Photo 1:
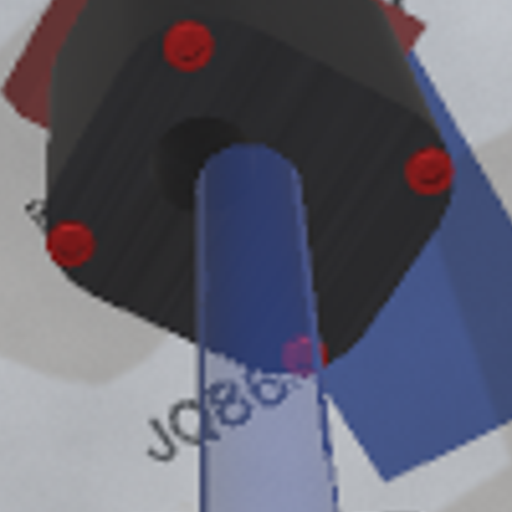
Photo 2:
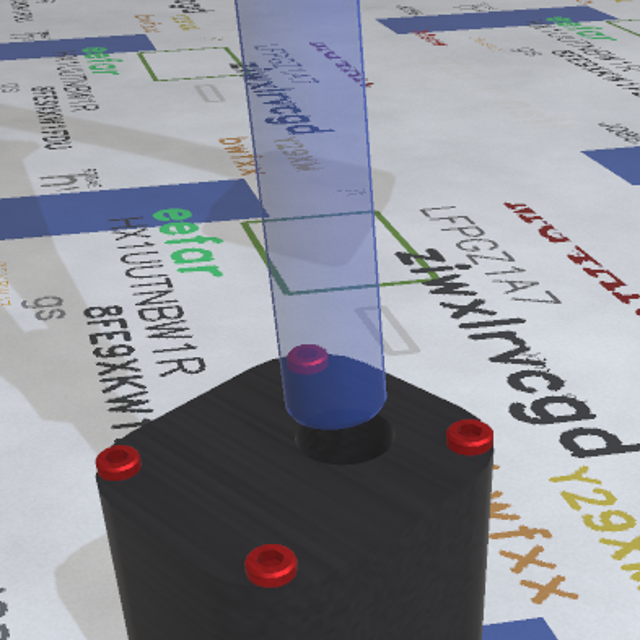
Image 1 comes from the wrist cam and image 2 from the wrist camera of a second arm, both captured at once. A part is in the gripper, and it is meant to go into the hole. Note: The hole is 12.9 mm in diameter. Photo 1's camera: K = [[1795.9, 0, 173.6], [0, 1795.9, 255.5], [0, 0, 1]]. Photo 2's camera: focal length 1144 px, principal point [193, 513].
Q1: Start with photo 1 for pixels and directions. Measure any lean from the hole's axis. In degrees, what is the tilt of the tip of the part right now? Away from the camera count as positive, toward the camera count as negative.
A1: -3°

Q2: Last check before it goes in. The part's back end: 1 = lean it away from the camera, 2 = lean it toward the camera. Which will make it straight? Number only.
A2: 2

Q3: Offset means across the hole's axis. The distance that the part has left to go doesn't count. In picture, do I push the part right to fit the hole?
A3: No

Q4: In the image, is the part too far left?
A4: No

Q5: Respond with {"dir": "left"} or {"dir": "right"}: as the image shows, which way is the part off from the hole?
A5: {"dir": "right"}

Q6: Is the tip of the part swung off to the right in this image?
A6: Yes.

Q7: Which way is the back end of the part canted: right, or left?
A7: It's canted left.

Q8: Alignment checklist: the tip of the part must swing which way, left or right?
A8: left
